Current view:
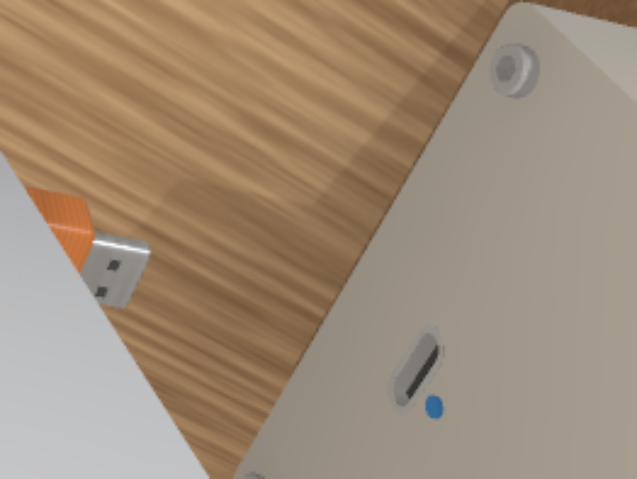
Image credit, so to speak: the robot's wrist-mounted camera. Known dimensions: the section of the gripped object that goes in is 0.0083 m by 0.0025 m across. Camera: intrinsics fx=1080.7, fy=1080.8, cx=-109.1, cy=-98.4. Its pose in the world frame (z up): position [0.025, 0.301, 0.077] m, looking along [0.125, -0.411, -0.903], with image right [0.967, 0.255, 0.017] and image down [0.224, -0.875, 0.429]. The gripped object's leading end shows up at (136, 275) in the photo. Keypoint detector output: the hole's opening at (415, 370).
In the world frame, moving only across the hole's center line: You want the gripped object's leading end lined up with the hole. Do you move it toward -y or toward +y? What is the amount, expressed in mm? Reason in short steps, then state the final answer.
Move toward the bottom of the picture ≈ 3.9 mm, along [0.00, -0.74, 0.67]
Move further from the camera ≈ -8.6 mm, along [0.00, -0.67, -0.74]
y: 3.9 × -0.74 + -8.6 × -0.67 = 2.9 mm
Answer: +y, 2.9 mm
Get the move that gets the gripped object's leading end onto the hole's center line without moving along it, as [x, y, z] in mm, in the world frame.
[0.0, 2.9, 9.0]
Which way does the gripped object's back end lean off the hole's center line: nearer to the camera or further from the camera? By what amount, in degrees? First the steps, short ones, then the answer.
If it were straight, the gripped object would be seen about 67° from end-on
It's seen about 67° from end-on
Its back end leans 67 - 67 = 0°
Answer: 0°
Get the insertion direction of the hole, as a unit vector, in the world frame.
[1.00, 0.00, 0.00]
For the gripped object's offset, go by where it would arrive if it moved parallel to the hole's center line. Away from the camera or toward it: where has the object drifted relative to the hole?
Away from it
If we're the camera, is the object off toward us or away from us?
away from us
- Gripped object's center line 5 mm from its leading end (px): (89, 266)
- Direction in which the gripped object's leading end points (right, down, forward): [0.97, 0.22, 0.12]
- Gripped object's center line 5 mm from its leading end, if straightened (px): (89, 266)
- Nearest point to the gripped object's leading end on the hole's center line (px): (168, 324)
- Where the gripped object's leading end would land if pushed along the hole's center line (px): (364, 319)
